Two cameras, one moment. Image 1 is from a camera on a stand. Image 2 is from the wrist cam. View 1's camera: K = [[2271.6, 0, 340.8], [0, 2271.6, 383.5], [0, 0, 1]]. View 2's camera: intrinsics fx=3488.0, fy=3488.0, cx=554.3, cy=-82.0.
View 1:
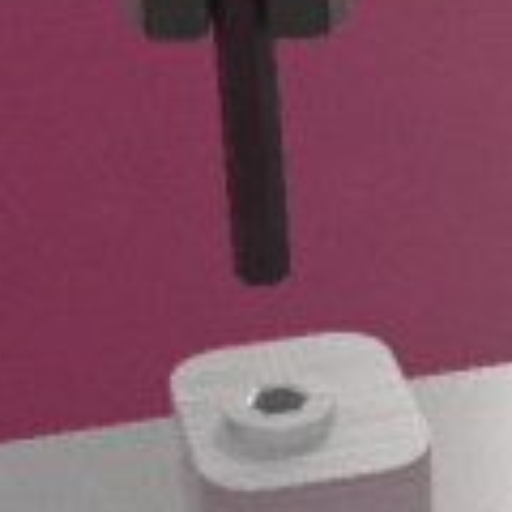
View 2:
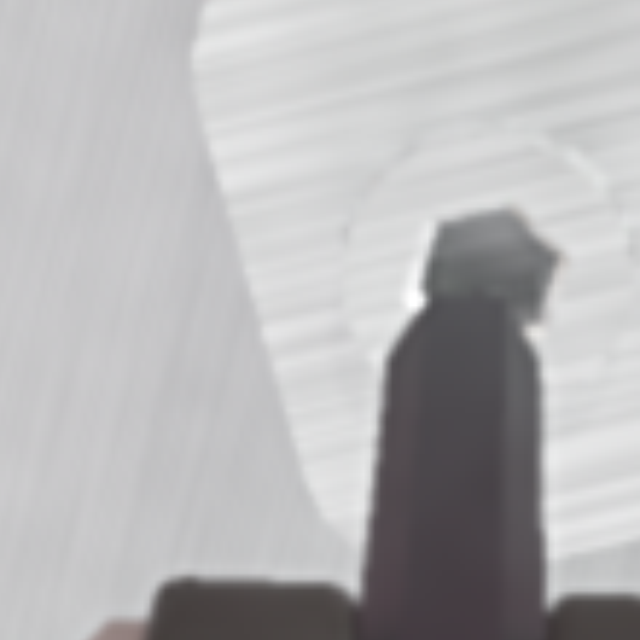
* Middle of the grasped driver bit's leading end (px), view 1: [262, 276]
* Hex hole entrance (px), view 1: [278, 398]
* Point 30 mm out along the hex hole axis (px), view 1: [263, 203]
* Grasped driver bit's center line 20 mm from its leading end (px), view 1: [252, 141]
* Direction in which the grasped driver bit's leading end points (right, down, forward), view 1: [0.05, 0.86, 0.50]
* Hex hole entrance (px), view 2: [487, 278]
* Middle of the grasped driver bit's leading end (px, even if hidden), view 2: [464, 355]
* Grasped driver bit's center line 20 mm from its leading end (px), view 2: [457, 507]
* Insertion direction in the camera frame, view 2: [-0.01, -0.22, 0.98]
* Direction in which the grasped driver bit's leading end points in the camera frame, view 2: [-0.01, -0.22, 0.98]
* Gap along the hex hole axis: 18.1 mm
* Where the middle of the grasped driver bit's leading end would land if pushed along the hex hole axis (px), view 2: [469, 244]
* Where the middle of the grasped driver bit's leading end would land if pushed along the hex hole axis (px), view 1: [271, 391]

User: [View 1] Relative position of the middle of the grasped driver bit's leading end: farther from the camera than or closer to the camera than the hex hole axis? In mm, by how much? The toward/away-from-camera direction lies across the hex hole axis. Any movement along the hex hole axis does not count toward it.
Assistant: 2.0 mm farther

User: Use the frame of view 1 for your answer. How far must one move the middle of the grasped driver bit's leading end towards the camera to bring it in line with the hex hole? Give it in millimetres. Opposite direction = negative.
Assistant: 2.0

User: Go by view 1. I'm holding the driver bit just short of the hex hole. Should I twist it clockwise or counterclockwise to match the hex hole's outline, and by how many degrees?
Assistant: Counterclockwise, 17.0 degrees.

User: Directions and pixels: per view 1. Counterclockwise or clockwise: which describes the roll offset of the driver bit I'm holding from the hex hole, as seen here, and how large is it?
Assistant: Clockwise, 17.0°.

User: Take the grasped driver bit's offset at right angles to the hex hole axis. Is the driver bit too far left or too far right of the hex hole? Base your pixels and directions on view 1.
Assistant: left

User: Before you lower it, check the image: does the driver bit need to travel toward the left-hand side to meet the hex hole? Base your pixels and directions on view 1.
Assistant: No
